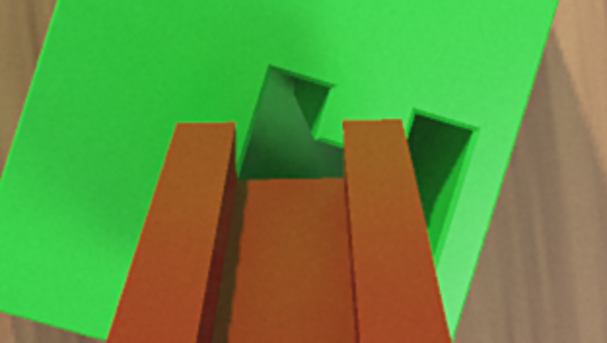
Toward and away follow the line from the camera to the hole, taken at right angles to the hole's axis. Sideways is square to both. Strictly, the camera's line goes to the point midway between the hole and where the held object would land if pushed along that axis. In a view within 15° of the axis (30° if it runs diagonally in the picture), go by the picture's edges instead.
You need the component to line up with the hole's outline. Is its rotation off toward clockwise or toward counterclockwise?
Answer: It's off toward counterclockwise.
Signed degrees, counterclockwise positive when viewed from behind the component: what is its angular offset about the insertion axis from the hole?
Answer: +19
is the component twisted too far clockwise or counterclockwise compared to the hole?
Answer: counterclockwise
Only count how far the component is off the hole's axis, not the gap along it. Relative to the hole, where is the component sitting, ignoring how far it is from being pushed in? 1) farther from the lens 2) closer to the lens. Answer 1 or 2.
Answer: 2
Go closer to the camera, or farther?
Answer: Farther.
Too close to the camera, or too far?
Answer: Too close.
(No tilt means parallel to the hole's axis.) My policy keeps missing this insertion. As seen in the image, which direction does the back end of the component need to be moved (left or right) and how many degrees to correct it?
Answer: Right, 6 degrees
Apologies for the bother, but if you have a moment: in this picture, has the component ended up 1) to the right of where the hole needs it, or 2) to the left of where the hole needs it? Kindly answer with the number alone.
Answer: 2
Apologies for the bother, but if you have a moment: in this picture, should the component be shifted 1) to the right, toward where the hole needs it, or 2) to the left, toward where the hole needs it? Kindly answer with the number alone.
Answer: 1
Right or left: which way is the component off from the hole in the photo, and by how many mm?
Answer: Left, 10.2 mm
